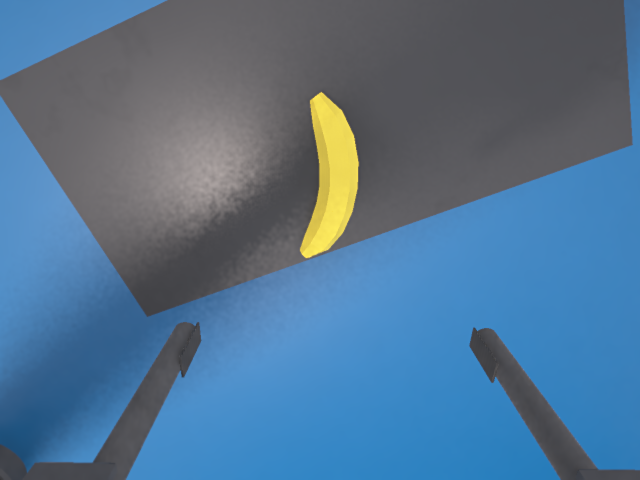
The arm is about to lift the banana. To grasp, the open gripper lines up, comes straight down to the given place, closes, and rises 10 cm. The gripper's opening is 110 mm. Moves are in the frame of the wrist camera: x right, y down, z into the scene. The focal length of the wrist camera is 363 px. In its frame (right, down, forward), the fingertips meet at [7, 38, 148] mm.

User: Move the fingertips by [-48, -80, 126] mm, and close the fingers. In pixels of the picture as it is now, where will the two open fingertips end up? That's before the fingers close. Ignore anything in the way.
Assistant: [191, 182] and [337, 186]

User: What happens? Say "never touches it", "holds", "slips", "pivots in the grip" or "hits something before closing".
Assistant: hits something before closing
